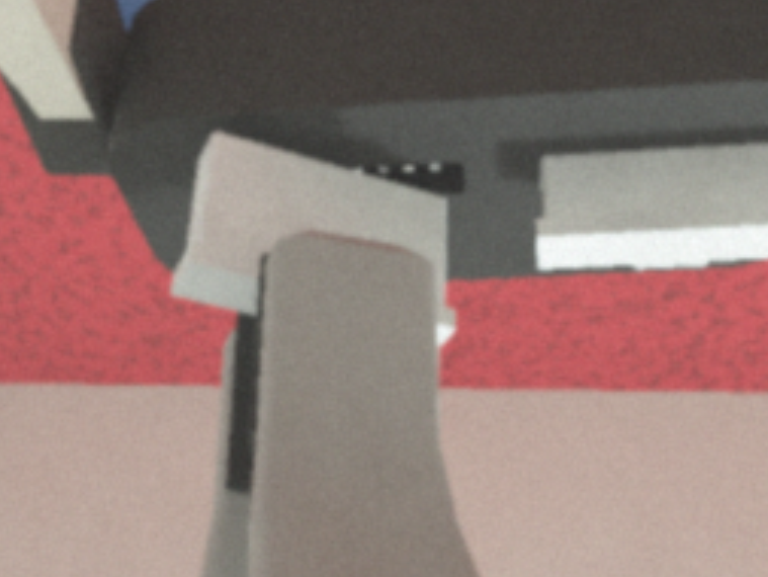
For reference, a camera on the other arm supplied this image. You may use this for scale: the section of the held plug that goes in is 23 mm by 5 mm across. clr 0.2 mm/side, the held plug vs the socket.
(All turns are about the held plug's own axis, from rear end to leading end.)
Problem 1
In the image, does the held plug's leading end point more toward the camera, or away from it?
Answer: Away

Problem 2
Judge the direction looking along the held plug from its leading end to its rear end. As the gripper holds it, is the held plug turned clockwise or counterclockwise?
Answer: Counterclockwise
